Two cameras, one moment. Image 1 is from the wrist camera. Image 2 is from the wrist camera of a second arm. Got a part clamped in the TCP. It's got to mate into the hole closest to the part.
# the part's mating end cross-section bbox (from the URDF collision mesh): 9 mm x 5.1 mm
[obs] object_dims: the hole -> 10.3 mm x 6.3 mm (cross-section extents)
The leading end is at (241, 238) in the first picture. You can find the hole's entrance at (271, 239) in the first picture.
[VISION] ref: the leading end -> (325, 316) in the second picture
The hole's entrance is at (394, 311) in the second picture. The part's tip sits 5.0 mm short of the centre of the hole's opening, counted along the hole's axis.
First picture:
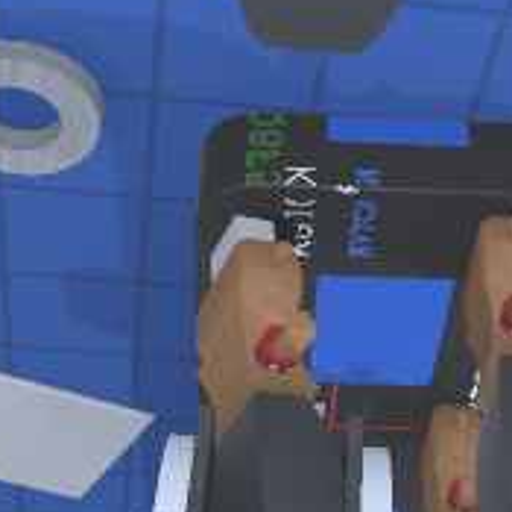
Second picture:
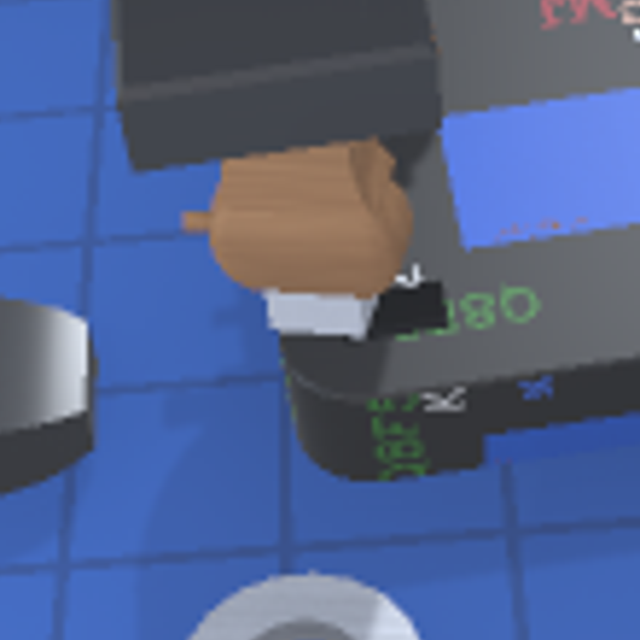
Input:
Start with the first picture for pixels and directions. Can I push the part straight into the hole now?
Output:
No. Tilt the part's back end 7° left, pivoting on its leading end. Roll it 20° counterclockwise, as seen from its back end. Shift the part 4 mm right and 7 mm away from the camera. Then guide it straight in.
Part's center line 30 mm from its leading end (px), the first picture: (263, 459)
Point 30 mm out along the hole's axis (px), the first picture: (263, 449)
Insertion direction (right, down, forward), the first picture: [-0.01, -0.69, 0.72]
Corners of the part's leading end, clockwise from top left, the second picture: (288, 296), (375, 303), (362, 337), (274, 329)
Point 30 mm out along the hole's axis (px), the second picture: (366, 76)
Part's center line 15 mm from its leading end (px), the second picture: (303, 187)
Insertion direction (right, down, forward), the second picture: [0.10, 0.69, 0.72]
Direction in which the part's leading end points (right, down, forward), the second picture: [0.13, 0.77, 0.62]
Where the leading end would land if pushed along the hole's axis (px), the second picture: (330, 352)
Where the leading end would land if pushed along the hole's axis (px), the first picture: (242, 207)
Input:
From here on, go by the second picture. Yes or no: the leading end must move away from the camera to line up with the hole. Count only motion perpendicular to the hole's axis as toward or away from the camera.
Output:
Yes
